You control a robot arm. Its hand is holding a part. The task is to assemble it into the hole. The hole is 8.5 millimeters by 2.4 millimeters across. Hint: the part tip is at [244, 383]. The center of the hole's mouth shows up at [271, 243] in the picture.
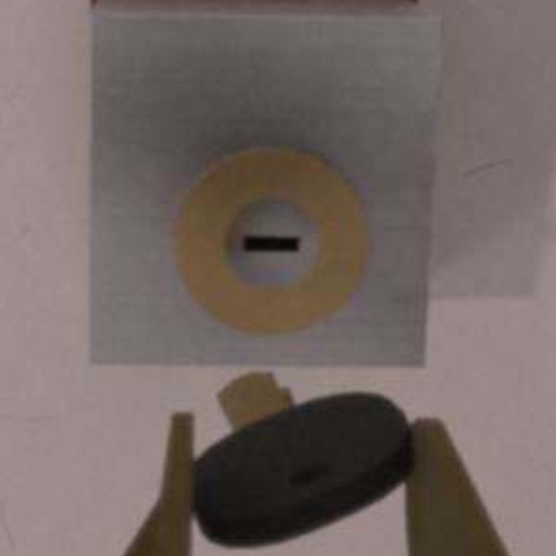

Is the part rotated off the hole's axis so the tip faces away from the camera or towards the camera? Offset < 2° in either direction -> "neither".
away
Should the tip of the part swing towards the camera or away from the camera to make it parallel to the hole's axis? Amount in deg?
towards, 7°
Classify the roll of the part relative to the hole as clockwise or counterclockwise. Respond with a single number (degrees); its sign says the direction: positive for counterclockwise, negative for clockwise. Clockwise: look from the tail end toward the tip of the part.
20
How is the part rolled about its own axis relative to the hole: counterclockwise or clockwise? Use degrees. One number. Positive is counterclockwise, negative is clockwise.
20
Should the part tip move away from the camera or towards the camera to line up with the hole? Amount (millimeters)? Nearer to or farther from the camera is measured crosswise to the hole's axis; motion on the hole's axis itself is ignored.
towards, 8.9 mm
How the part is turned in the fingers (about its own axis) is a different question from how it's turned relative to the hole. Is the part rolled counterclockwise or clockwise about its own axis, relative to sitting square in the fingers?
counterclockwise
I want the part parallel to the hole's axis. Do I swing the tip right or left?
right
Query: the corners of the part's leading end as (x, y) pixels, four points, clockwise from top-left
[233, 379], [250, 372], [256, 387], [238, 395]
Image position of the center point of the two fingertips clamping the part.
[299, 462]
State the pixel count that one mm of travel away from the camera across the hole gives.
6.4
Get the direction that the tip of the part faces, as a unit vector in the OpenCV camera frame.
[-0.16, -0.03, 0.99]
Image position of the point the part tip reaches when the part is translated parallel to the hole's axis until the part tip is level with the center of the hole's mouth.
[235, 307]
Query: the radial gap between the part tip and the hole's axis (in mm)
11.3 mm
